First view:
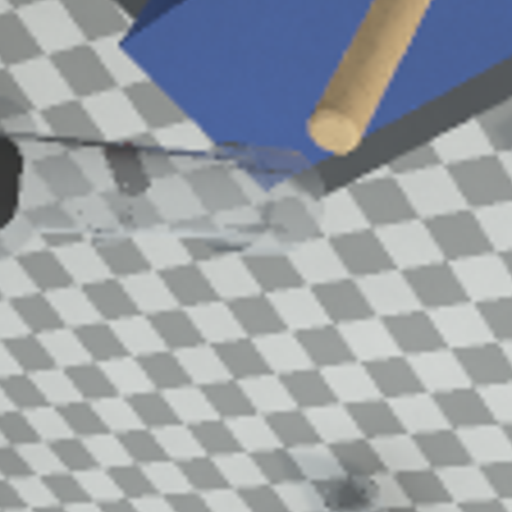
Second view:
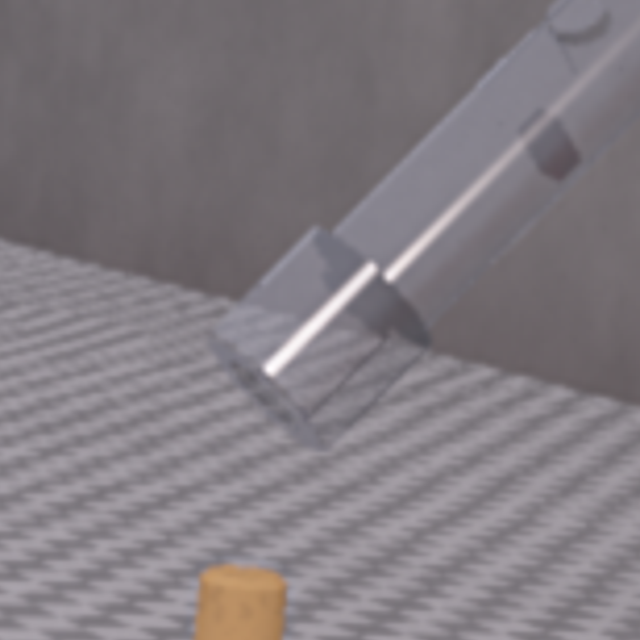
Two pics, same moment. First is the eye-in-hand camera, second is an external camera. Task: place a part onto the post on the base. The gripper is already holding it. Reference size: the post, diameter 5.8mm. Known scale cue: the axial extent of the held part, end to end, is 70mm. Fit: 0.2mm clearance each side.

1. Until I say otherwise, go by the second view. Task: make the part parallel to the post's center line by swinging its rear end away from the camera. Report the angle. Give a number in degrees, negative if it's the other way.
-20
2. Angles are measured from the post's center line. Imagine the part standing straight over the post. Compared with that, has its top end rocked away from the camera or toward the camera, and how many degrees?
Away from the camera, 20 degrees.
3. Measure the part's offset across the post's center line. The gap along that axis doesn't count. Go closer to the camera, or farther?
Closer.
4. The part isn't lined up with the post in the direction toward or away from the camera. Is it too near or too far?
Too far
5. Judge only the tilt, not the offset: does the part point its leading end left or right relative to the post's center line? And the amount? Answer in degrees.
Left, 39°
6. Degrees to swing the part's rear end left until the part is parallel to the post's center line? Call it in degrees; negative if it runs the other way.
39
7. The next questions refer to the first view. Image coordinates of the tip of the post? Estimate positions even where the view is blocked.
(331, 135)
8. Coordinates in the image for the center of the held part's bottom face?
(281, 201)
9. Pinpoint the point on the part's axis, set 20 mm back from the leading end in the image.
(169, 193)
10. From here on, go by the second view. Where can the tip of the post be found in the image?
(244, 572)
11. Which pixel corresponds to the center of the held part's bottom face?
(264, 395)
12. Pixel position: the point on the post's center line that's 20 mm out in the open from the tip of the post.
(272, 266)
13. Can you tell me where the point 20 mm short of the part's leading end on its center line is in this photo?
(480, 179)
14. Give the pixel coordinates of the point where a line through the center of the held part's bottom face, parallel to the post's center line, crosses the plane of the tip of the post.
(248, 569)
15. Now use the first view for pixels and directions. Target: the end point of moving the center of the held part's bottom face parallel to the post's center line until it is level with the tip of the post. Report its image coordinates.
(319, 130)
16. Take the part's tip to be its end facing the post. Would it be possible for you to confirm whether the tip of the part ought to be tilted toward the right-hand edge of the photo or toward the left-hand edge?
It ought to be tilted toward the left-hand edge.
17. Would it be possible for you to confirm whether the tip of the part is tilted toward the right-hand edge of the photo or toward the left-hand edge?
It is tilted toward the right-hand edge.
